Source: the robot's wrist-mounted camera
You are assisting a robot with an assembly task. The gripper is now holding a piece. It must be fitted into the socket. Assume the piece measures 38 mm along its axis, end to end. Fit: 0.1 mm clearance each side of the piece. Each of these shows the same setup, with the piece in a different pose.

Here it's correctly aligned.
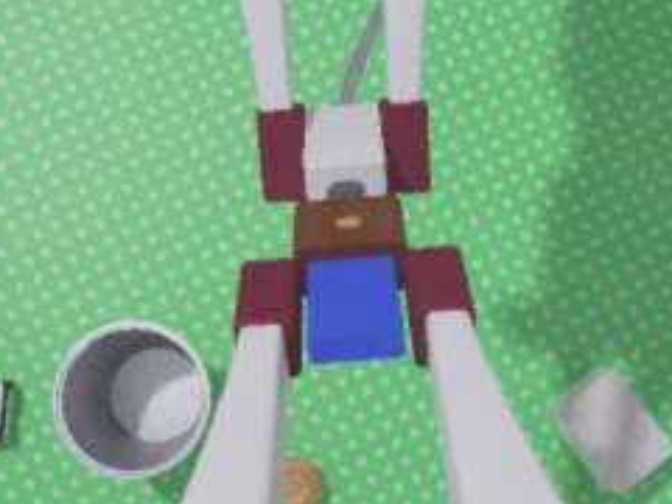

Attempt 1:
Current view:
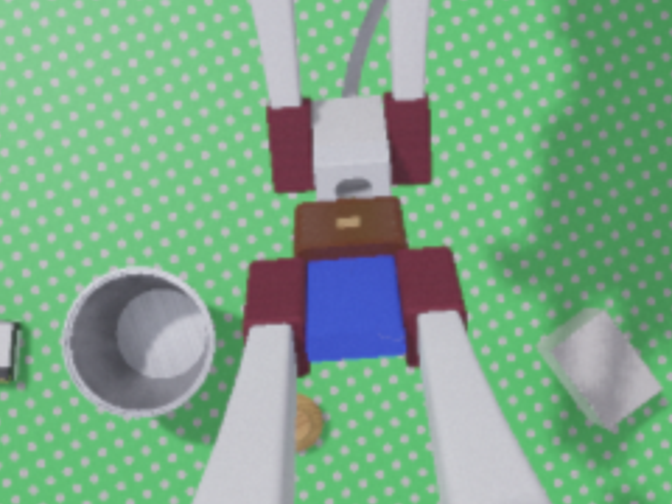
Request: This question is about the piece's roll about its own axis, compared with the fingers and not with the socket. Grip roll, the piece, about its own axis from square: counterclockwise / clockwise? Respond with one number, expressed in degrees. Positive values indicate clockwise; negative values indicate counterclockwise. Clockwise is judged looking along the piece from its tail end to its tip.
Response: 0.0

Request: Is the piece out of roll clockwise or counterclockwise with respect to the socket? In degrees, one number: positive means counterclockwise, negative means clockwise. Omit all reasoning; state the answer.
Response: 0.0

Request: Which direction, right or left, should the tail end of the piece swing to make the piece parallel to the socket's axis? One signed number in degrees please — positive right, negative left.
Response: +0.2

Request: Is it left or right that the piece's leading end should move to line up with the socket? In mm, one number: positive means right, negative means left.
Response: +1.1
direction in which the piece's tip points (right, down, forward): [-0.04, -0.49, 0.87]

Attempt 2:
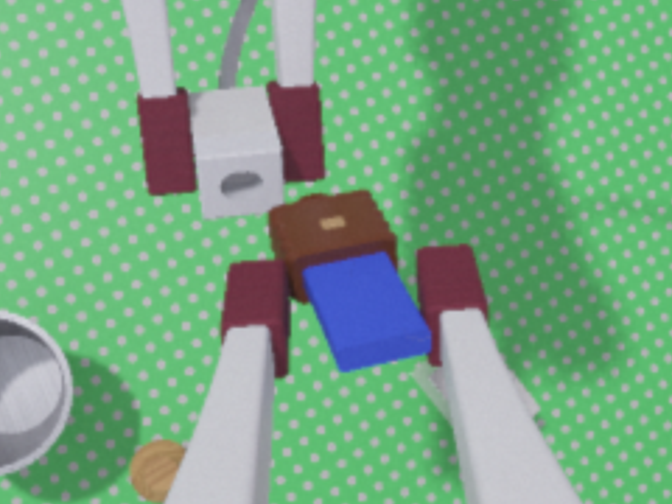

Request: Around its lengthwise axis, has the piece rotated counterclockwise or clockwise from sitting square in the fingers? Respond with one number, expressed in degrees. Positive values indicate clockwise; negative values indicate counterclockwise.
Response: +0.3

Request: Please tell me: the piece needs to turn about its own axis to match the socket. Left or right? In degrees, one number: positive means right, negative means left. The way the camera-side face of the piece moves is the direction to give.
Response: +2.6

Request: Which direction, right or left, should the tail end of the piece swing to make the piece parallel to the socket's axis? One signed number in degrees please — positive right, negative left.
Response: -4.8

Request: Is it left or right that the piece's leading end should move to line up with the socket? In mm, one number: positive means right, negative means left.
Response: -9.8
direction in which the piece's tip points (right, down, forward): [-0.28, -0.53, 0.80]

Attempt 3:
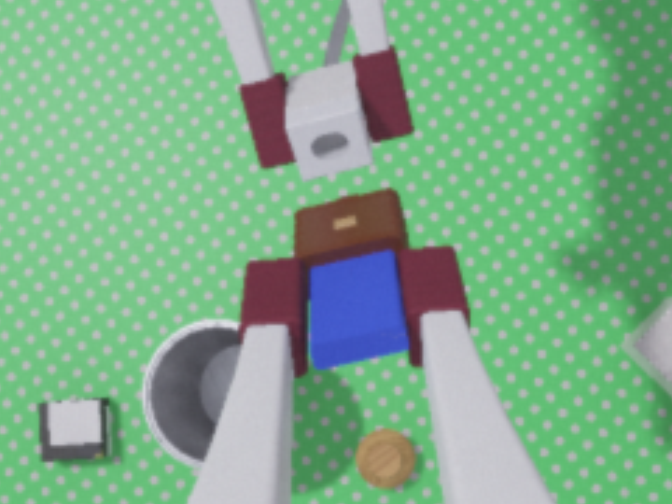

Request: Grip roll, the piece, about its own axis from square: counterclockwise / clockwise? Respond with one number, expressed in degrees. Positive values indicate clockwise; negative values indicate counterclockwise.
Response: -10.0

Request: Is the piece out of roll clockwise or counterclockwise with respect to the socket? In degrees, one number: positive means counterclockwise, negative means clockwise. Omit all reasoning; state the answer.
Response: -0.8

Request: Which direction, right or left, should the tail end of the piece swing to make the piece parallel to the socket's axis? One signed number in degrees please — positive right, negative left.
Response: 0.0

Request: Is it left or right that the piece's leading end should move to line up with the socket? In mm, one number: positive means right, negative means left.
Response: -2.7
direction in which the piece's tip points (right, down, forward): [-0.04, -0.51, 0.86]

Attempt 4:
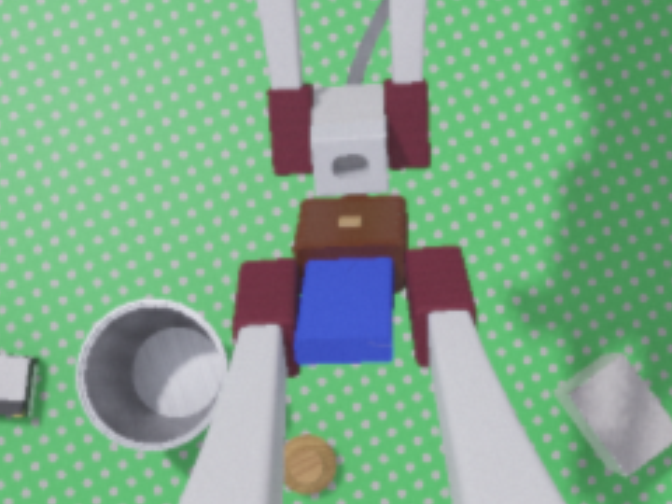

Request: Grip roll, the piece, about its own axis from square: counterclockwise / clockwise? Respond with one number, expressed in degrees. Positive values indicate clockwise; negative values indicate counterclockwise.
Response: 0.0

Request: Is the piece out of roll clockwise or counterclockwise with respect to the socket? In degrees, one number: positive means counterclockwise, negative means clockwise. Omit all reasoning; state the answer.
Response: 0.0

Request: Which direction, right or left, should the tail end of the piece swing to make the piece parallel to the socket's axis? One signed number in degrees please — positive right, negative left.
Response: +2.7

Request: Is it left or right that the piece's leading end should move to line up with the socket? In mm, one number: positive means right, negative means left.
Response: -0.8
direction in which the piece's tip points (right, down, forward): [0.03, -0.53, 0.85]

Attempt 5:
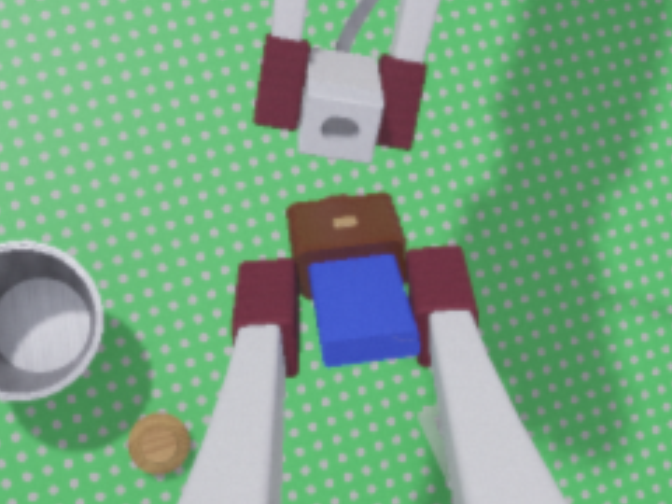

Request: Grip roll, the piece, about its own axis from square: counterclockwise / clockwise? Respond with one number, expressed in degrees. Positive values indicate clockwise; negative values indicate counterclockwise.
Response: +0.1

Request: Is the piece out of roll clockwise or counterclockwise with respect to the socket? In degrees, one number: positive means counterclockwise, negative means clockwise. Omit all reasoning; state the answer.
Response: +14.2

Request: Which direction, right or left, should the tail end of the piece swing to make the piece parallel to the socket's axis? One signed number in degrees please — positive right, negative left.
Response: -5.2

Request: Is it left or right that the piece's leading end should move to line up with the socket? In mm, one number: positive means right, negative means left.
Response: +1.1
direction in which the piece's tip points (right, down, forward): [-0.14, -0.52, 0.85]

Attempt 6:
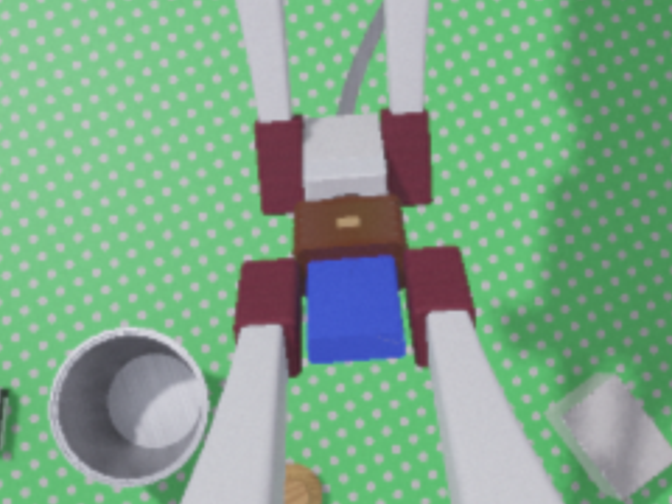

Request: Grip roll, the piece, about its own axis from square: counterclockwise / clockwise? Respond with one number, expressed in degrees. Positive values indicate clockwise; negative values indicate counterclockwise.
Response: 0.0

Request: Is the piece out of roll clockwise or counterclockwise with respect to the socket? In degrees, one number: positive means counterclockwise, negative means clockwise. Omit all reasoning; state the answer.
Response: 0.0

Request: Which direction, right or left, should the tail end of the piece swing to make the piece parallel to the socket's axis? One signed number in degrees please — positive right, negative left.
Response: +0.1

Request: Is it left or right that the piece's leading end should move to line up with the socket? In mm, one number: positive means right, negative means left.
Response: -0.1
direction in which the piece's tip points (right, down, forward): [-0.04, -0.51, 0.86]

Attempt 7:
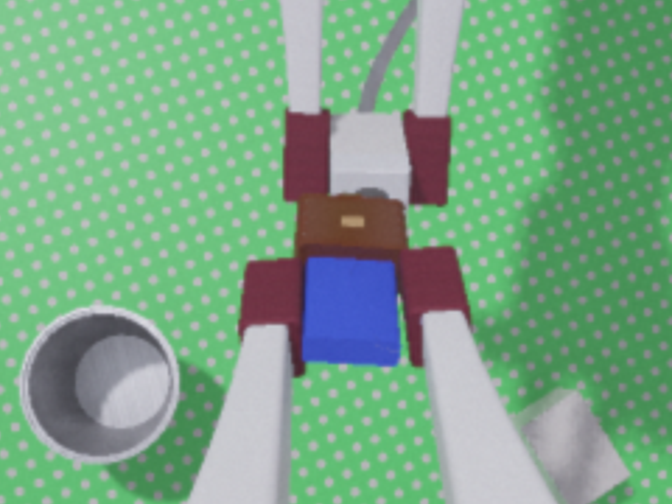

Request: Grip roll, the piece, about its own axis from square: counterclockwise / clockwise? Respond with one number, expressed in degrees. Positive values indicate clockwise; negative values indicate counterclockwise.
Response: +8.6

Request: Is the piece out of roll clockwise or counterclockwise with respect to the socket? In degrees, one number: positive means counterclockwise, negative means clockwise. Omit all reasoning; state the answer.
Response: -3.2

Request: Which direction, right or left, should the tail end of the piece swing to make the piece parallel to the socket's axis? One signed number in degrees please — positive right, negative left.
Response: +1.5

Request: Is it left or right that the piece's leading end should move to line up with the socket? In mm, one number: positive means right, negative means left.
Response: +3.3
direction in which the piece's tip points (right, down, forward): [-0.02, -0.53, 0.85]
